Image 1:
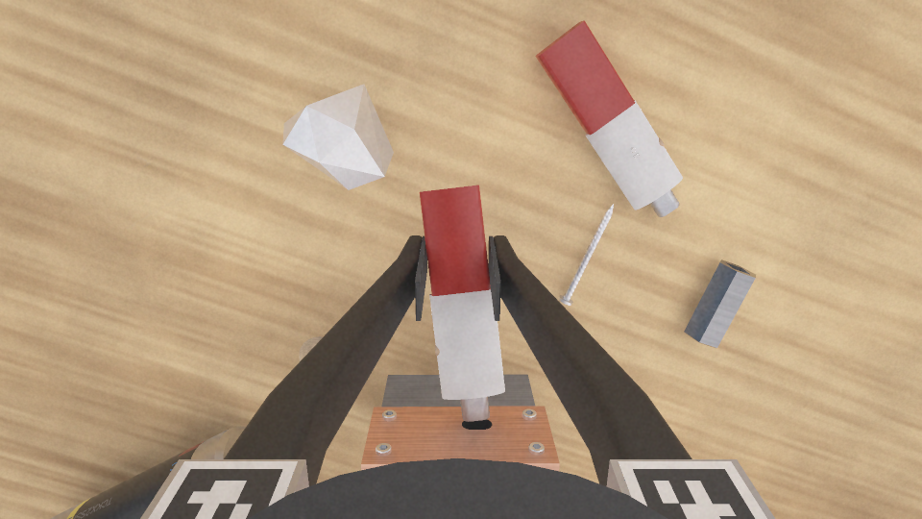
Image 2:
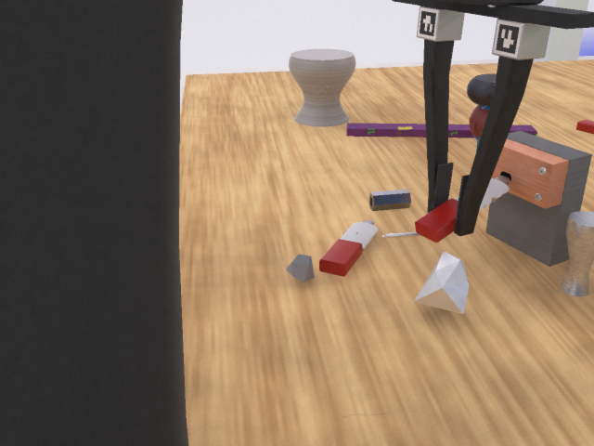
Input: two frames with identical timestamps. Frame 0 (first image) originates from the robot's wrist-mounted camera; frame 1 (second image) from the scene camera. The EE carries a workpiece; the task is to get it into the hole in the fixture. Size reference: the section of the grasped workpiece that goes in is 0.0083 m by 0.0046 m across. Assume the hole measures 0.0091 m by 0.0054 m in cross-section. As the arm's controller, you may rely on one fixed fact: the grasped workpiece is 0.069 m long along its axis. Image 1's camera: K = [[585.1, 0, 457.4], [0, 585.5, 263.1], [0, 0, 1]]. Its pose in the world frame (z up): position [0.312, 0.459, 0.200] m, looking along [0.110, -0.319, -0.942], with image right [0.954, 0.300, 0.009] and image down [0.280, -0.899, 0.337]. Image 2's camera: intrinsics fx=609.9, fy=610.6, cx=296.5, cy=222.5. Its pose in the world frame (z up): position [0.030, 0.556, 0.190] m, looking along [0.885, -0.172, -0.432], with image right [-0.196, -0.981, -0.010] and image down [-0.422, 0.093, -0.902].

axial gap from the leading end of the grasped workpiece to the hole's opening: 0.9 mm
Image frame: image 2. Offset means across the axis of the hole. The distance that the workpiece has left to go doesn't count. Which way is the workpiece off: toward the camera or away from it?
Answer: Away from the camera, 0.7 mm.
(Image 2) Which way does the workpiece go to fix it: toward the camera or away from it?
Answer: Toward the camera, 0.7 mm.
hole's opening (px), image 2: (505, 176)
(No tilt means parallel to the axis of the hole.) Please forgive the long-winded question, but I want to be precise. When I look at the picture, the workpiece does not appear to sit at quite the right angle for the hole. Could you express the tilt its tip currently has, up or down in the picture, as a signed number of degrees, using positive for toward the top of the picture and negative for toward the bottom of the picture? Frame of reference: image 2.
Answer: +15°
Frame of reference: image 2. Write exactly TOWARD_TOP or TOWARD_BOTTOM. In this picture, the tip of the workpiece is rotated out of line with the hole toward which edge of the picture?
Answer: TOWARD_TOP
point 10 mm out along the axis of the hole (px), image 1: (477, 395)
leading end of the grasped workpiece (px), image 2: (504, 179)
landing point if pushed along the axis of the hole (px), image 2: (505, 179)
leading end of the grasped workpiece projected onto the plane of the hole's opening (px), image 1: (476, 420)
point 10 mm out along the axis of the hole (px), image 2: (493, 179)
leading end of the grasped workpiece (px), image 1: (476, 418)
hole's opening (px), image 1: (476, 424)
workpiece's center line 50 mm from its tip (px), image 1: (457, 253)
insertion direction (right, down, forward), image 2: [0.88, -0.22, 0.43]
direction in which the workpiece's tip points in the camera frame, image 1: [0.12, 0.99, 0.10]
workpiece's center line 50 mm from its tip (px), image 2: (448, 216)
